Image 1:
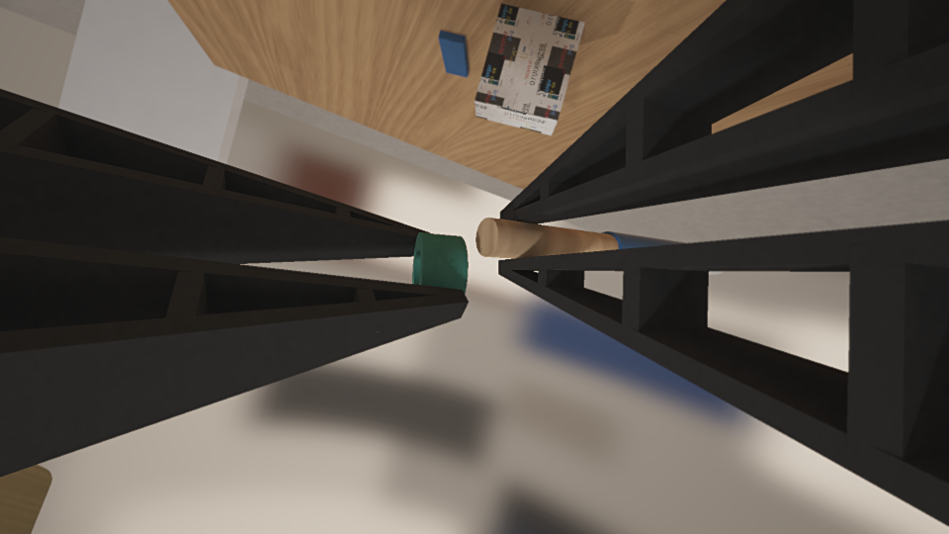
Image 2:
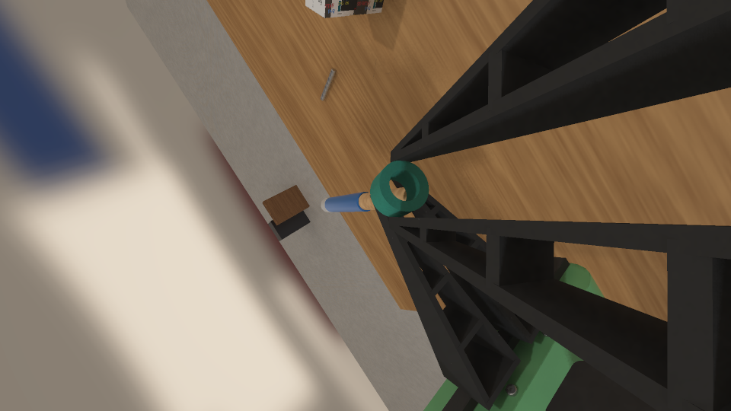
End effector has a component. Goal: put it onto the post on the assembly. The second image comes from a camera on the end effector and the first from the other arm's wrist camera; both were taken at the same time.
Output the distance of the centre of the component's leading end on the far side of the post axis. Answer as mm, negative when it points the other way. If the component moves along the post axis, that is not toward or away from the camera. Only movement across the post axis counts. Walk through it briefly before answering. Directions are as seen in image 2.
Image 2: leading end at (393, 194), post at (413, 197)
Image 1: leading end at (458, 272), post at (486, 237)
Let g be the gap along the axis, d the offset away from image 2's camera, and s the offset downward in image 2
s ≈ -2.2 mm
In image 2 it looks -7.6 mm out along the axis: 0.59 g + 0.81 d + 0.01 s = -7.6
In image 1 it looks 6.3 mm out along the axis: 0.83 g - 0.22 d - 0.51 s = 6.3
Solving: g = 3.2 mm, d = -11.7 mm
Answer: -11.7
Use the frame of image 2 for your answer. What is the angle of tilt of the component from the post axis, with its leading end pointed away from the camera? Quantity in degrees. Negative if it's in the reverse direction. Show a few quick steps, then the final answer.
Leading end at (393, 194)
10 mm back along its center line: (403, 186)
If it were straight, that would be at (407, 192)
The difference has a component of 2.7 px closer to the camera
At about 2.36 px/mm, that's 2.7 / 2.36 = 1.1 mm
Its tail end leans asin(1.1 / 10) = 6° that way, so its leading end points farther from the camera
Answer: 6
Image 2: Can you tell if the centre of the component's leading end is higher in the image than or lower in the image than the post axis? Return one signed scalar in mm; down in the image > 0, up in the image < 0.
-2.2
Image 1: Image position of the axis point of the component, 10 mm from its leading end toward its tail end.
(420, 270)
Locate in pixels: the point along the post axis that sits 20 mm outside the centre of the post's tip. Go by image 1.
(409, 229)
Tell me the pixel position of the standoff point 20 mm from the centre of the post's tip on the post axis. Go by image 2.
(447, 194)
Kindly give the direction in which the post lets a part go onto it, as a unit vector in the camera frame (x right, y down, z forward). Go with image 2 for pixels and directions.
[-0.43, 0.01, 0.90]
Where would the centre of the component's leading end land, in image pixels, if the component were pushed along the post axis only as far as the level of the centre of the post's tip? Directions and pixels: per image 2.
(388, 194)
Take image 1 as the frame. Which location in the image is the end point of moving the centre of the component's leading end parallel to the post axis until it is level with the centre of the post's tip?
(468, 272)
